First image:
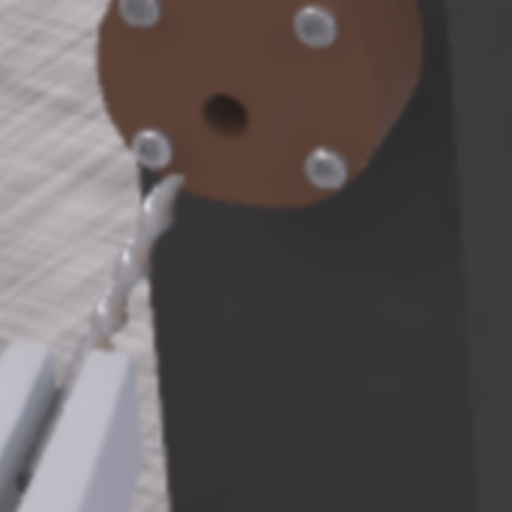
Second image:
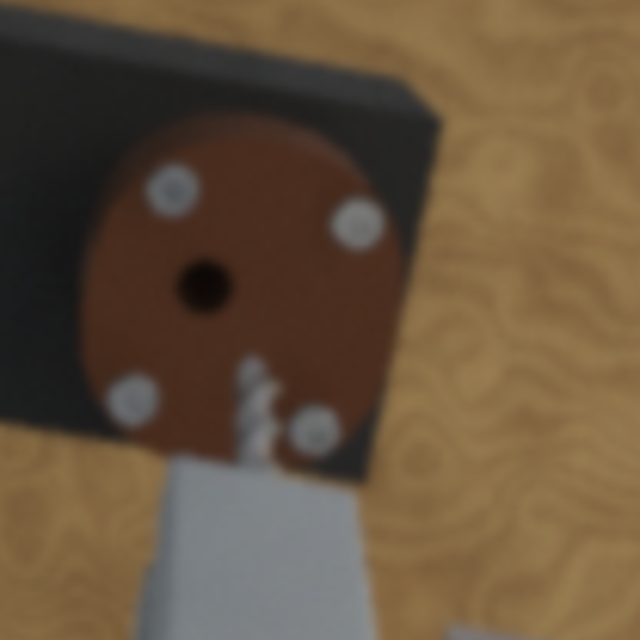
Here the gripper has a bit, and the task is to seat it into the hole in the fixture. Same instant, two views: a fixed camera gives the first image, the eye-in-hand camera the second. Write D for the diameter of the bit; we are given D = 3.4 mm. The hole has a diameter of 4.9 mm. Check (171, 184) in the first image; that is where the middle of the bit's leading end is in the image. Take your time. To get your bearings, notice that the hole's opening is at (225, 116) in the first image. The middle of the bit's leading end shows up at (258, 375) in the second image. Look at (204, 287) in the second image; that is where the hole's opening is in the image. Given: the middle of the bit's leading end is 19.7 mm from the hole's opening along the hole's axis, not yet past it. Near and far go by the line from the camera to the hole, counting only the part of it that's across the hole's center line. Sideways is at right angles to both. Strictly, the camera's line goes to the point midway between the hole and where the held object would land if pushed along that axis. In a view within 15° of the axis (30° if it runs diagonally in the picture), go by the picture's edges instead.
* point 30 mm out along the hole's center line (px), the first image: (113, 266)
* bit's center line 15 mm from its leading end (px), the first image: (131, 272)
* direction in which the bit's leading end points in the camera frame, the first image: [0.26, -0.51, 0.82]
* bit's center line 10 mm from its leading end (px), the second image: (258, 421)
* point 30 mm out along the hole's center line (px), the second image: (229, 375)
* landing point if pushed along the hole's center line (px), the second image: (239, 318)
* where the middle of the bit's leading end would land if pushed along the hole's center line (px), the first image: (242, 87)
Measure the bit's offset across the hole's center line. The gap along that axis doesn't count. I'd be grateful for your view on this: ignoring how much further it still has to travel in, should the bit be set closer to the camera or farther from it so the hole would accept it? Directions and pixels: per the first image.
farther
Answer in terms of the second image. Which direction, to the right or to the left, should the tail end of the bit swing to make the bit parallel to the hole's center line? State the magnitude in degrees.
4.8° right
